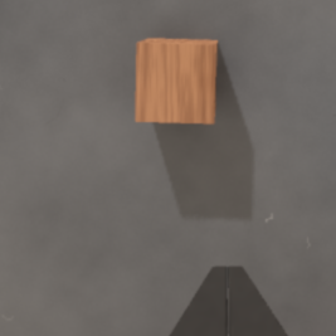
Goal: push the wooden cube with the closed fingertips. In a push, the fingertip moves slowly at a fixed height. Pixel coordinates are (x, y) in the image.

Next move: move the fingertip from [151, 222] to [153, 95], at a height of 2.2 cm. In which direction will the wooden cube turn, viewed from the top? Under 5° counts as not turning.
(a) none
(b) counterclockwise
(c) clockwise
c
